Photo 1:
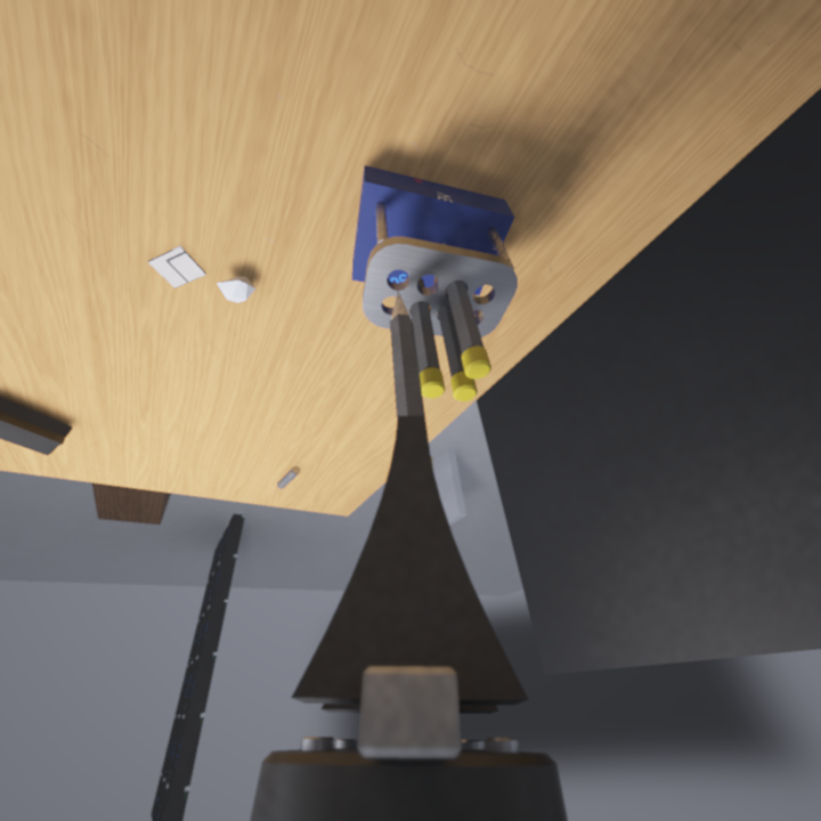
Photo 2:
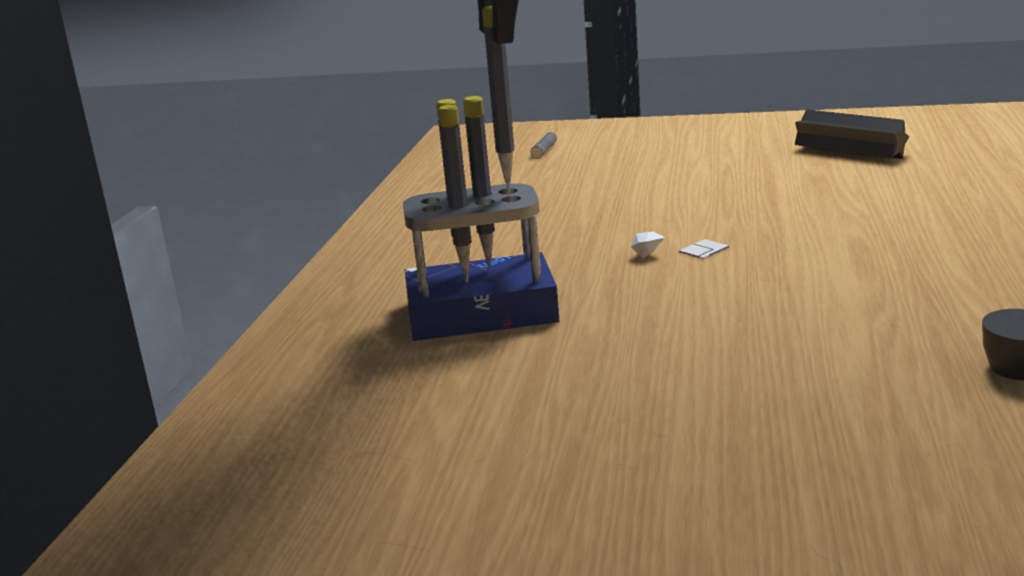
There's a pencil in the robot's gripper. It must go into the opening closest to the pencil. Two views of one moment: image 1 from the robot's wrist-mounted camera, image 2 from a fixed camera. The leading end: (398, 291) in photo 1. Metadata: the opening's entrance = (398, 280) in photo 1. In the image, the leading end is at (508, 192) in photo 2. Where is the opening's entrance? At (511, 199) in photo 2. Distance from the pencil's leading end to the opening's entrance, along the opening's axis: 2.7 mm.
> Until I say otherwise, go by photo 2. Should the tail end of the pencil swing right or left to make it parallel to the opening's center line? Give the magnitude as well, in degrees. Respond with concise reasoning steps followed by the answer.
Leading end at (508, 192)
50 mm back along its center line: (500, 100)
If it were straight, that would be at (500, 100)
The difference has a component of 0.0 px left
At about 1.93 px/mm, that's 0.0 / 1.93 = 0.0 mm
Its tail end leans asin(0.0 / 50) = 0° that way
Answer: 0°
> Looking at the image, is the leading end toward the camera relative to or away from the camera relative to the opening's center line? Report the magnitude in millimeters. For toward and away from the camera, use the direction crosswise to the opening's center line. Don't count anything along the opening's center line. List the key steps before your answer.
Photo 2: leading end at (508, 192), opening at (511, 199)
Photo 1: leading end at (398, 291), opening at (398, 280)
Let g be the gap along the axis, d the offset away from photo 2's camera, and s the offset to the right in photo 2
s ≈ -0.8 mm
In photo 2 it looks 3.7 mm out along the axis: 0.95 g + 0.31 d = 3.7
In photo 1 it looks 4.6 mm out along the axis: 0.54 g + 0.77 d - 0.33 s = 4.6
Solving: g = 2.7 mm, d = 3.8 mm
Answer: away, 3.8 mm
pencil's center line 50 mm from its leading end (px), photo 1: (406, 369)
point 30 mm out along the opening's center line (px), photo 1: (403, 322)
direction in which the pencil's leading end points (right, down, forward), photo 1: [-0.08, -0.79, 0.61]
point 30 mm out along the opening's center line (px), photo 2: (506, 144)
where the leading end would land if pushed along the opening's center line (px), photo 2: (509, 197)
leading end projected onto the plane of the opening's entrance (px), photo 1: (397, 287)
